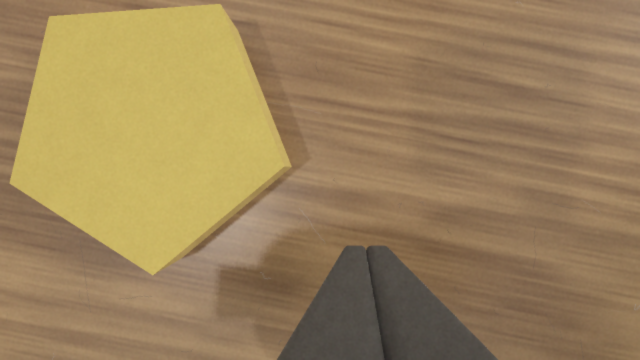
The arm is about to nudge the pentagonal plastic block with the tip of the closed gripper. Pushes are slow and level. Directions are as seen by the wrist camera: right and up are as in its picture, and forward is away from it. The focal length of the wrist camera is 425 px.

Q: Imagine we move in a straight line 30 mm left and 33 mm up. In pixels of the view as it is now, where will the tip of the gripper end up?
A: (259, 135)

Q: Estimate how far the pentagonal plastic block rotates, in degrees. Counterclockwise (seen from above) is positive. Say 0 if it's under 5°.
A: 12
